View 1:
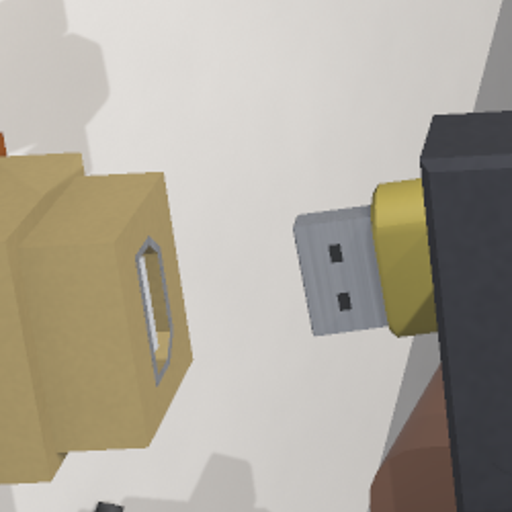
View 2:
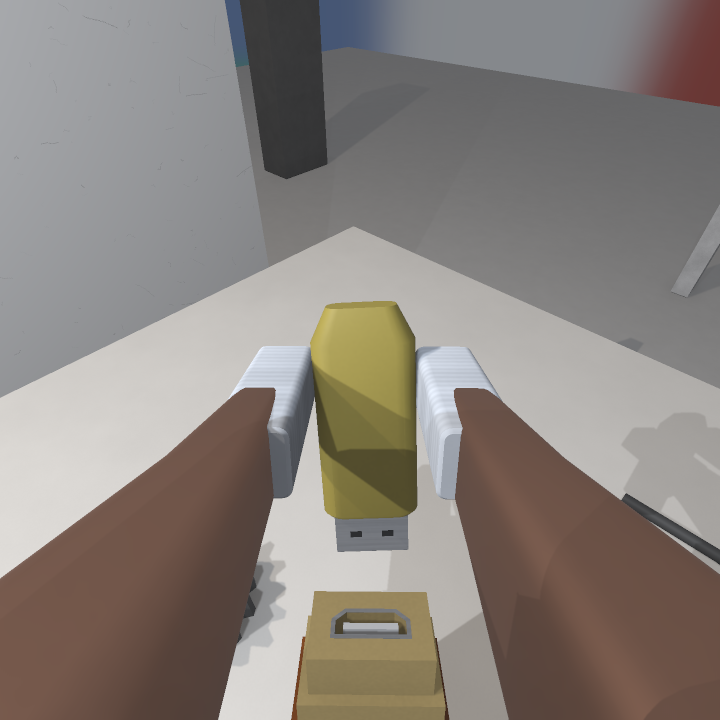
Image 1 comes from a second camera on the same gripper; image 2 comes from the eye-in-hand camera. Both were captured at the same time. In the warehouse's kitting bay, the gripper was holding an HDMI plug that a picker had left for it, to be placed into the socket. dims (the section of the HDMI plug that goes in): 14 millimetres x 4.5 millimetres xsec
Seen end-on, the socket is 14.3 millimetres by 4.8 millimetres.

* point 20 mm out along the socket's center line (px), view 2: [371, 546]
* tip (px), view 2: [372, 543]
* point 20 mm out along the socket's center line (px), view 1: [336, 295]
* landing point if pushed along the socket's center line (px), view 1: [173, 278]
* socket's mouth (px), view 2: [370, 623]
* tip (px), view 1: [305, 271]
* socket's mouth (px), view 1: [156, 305]
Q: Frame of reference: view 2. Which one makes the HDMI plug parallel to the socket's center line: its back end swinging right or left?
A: right
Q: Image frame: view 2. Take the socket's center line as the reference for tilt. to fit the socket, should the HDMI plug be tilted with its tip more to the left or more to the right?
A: left
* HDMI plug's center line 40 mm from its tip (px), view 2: [363, 354]
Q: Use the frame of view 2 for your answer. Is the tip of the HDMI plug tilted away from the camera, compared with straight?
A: No
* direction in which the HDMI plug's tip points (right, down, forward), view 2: [0.05, 0.95, 0.30]
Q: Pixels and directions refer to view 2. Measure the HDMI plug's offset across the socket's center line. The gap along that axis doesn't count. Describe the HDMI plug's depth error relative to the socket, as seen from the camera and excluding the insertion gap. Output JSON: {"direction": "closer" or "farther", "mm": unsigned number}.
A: {"direction": "farther", "mm": 6}
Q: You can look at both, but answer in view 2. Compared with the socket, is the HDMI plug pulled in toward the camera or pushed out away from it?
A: Pushed out
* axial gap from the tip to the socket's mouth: 15 mm
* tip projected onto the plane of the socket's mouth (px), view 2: [372, 599]
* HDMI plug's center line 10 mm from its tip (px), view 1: [392, 259]
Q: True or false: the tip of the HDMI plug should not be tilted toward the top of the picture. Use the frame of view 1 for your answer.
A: False
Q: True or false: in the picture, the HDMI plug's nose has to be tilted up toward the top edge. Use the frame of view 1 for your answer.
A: True
